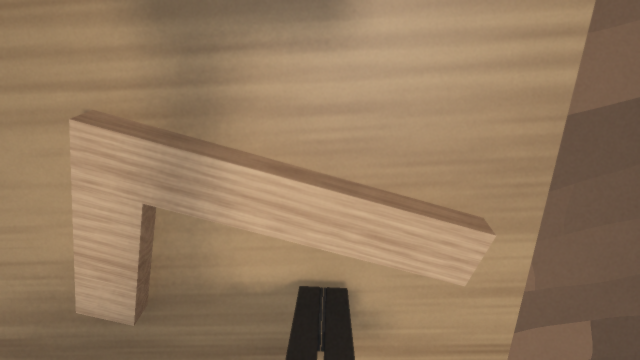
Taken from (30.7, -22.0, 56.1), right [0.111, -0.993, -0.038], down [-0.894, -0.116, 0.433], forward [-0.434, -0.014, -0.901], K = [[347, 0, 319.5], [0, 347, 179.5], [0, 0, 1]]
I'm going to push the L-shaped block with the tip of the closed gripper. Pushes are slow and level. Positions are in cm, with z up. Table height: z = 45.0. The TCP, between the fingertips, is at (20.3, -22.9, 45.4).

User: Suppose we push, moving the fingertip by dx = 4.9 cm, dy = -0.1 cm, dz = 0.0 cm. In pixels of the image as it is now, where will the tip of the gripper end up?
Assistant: (342, 191)

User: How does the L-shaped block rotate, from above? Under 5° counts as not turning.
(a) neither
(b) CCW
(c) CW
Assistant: b
